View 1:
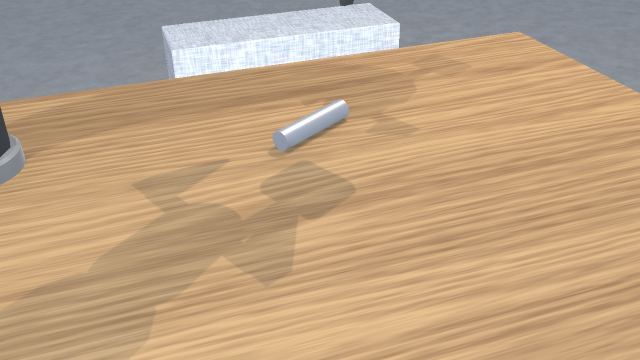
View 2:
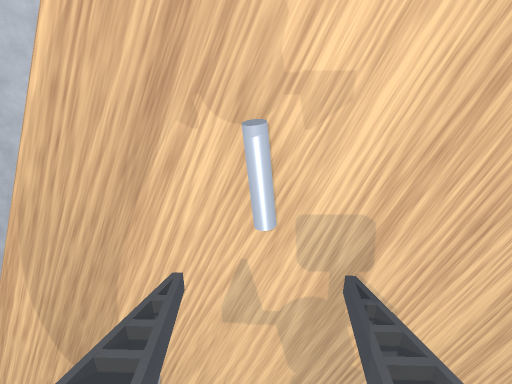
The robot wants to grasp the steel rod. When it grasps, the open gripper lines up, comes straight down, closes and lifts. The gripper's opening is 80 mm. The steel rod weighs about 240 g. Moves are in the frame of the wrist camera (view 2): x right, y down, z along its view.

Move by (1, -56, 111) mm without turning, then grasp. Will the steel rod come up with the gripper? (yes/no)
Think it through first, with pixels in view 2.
Open fingertips: (213, 179) and (309, 180)
Their height above the table: 17 mm
Way in: clear.
The fingers overlap it by 4 mm from their tips.
They meet a corner or a slope.
That's too steep for friction to hold.
Answer: no
